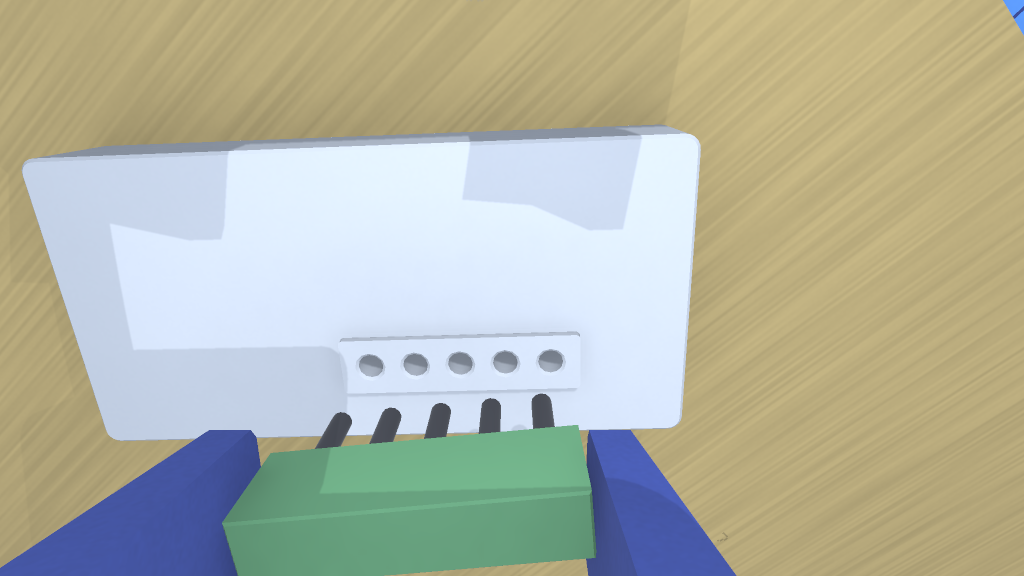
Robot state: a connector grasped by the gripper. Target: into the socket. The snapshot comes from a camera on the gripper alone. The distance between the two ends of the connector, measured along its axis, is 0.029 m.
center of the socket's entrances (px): (460, 365)
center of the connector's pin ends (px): (441, 411)
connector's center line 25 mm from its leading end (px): (416, 517)
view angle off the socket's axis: 28.4°
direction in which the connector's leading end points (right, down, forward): [0.00, -0.30, 0.96]
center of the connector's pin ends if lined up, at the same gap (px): (452, 399)
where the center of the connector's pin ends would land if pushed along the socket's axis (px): (449, 376)
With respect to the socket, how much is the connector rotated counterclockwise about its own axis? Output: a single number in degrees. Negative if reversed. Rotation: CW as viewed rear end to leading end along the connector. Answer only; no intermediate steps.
+3.7
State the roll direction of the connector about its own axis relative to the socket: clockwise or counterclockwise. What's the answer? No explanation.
counterclockwise
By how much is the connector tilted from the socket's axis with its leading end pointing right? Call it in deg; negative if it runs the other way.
-0.3
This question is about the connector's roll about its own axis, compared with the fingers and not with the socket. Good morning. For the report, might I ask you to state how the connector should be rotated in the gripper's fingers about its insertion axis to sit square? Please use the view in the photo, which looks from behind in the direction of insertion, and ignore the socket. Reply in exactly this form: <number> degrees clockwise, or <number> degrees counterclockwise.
5.9 degrees clockwise
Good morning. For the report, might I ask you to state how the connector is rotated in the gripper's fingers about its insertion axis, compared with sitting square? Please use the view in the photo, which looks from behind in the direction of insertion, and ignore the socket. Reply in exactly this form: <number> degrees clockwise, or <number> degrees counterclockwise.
5.9 degrees counterclockwise
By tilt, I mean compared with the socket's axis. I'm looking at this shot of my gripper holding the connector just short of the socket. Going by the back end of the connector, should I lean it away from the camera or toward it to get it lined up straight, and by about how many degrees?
Away from the camera, 3.1°
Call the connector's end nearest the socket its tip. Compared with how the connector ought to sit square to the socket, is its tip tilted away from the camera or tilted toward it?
Away from the camera
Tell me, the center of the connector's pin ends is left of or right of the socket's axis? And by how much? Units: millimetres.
left, 1.3 mm
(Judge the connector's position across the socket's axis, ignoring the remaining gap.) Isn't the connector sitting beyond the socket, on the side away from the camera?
Yes
